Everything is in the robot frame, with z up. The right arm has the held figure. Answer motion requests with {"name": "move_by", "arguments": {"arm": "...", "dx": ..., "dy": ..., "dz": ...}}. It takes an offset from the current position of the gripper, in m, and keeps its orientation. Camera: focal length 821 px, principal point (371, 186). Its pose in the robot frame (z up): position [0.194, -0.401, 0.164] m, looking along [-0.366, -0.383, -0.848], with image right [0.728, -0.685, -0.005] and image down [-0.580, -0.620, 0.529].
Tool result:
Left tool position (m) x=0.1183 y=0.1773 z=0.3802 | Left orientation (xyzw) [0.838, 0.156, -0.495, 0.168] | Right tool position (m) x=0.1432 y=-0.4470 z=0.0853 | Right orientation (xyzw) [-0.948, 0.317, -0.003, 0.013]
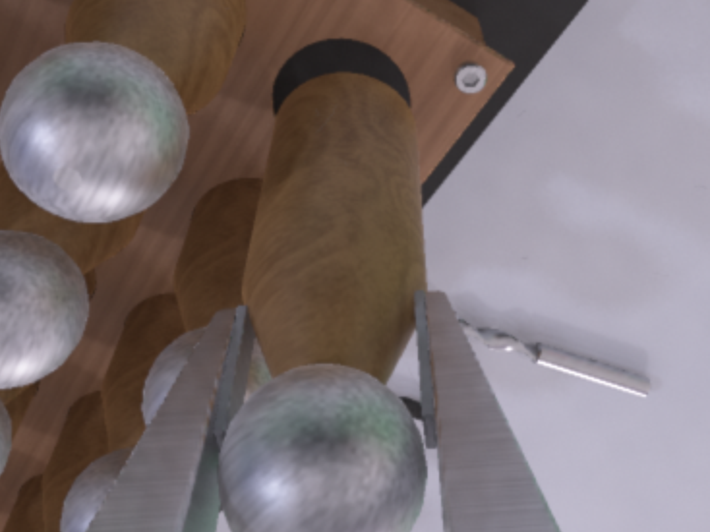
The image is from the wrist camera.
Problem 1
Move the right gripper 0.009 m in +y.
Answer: {"name": "move_by", "arguments": {"arm": "right", "dx": 0.0000, "dy": 0.0090, "dz": 0.0000}}
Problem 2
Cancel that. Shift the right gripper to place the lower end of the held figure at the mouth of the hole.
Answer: {"name": "move_by", "arguments": {"arm": "right", "dx": 0.0006, "dy": 0.0021, "dz": -0.0077}}
